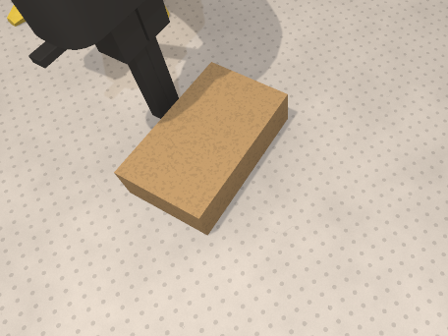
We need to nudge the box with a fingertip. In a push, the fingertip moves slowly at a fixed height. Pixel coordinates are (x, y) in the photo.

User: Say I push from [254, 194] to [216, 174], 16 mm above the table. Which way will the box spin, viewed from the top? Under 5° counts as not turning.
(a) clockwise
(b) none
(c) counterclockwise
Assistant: a
